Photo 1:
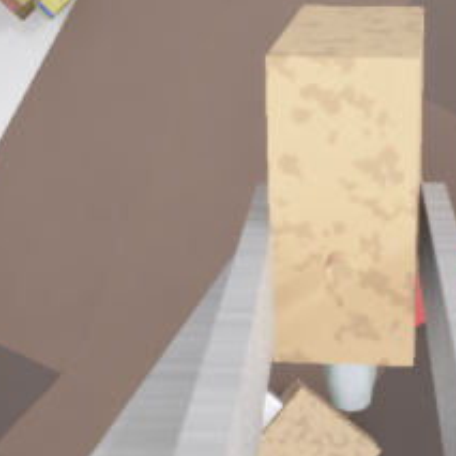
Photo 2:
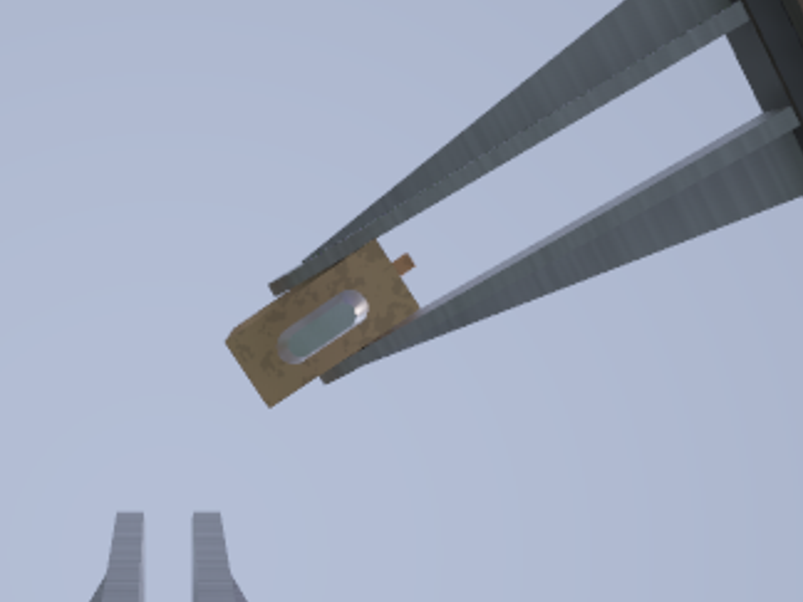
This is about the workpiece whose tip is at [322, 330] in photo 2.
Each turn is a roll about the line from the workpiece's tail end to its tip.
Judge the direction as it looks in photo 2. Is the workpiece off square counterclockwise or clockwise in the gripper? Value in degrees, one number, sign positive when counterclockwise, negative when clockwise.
4
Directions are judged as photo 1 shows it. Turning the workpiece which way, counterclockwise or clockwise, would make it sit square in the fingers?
Counterclockwise
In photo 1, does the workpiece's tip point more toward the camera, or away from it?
Away
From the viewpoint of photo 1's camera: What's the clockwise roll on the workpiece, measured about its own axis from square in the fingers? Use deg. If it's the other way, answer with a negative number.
4
